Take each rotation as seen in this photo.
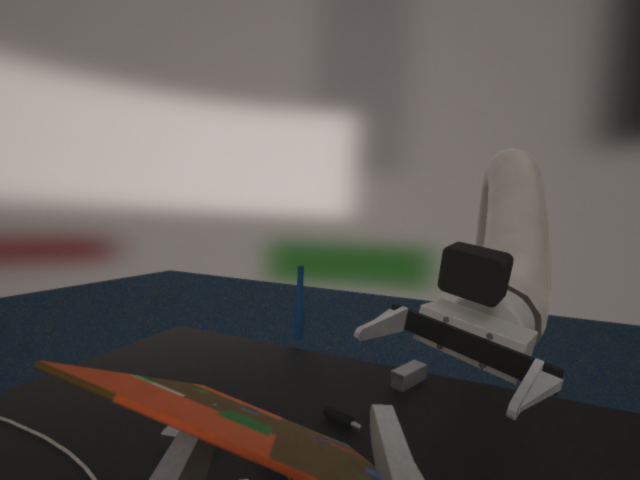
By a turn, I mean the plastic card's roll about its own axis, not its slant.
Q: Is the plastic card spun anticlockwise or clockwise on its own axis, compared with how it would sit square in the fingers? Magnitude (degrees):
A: Clockwise, 19.7°
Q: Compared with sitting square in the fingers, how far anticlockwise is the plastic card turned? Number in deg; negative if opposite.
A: -19.7
